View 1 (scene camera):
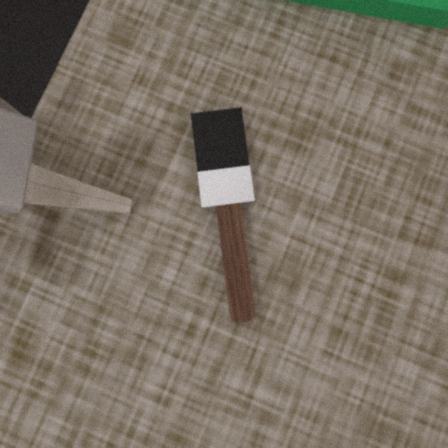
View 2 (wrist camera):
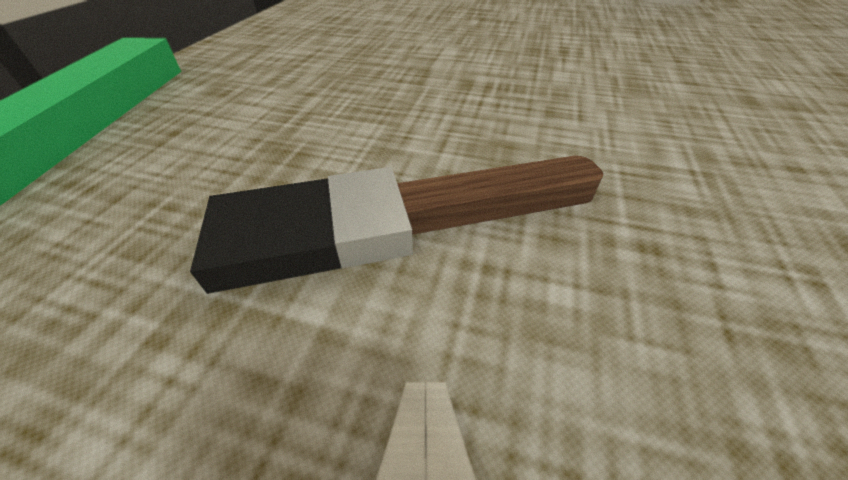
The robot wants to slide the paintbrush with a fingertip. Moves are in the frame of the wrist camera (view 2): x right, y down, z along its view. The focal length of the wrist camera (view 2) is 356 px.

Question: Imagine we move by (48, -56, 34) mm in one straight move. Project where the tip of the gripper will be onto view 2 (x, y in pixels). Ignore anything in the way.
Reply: (563, 196)

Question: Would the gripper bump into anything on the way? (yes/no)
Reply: no
